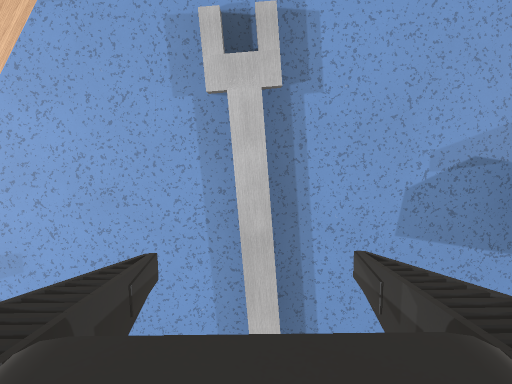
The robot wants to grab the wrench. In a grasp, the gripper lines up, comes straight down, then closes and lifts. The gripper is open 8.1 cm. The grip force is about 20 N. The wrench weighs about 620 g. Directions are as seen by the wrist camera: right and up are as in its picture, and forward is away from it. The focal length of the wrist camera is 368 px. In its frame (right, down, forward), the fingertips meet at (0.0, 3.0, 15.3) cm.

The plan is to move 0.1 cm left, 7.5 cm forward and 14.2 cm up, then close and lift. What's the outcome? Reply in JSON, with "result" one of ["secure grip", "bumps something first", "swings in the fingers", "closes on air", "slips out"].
{"result": "swings in the fingers"}
